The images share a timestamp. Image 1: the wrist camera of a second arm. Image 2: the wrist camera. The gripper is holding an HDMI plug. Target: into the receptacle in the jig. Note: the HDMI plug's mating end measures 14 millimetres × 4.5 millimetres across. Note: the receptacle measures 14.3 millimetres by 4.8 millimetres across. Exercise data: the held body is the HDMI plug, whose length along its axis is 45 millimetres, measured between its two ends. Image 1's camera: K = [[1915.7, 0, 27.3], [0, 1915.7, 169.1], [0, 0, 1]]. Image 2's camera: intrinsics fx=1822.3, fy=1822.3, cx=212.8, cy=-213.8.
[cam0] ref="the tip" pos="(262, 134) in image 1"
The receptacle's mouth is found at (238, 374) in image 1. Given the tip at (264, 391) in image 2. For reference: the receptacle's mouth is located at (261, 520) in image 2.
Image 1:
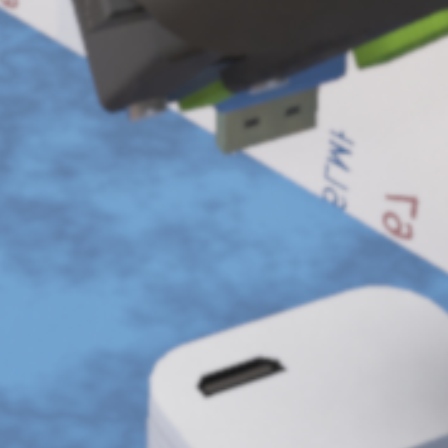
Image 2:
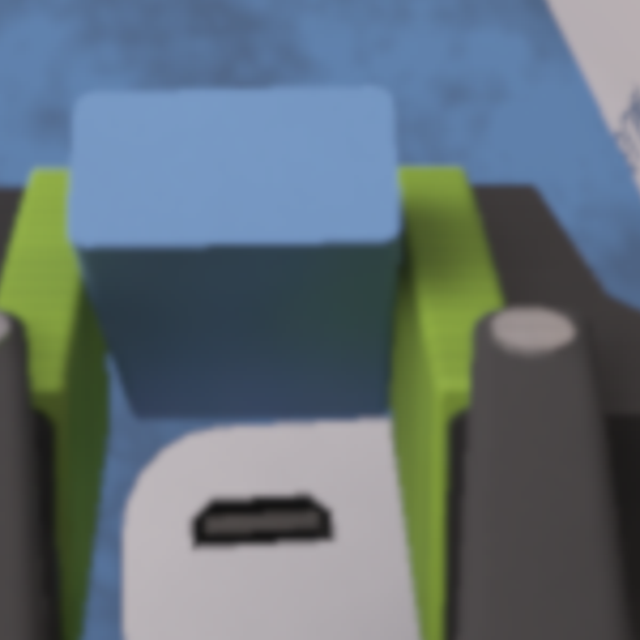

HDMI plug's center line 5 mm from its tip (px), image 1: (264, 103)
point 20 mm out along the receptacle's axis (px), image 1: (249, 268)
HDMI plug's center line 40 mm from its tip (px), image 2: (237, 199)
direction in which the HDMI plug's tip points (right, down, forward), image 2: [0.06, 0.57, 0.82]
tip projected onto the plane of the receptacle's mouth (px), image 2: (262, 520)
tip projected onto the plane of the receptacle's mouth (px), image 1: (239, 374)

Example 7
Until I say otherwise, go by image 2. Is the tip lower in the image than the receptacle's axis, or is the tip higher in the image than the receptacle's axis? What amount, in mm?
0 mm

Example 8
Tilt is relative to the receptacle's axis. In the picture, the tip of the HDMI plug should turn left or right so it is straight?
left

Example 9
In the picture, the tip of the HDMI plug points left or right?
right
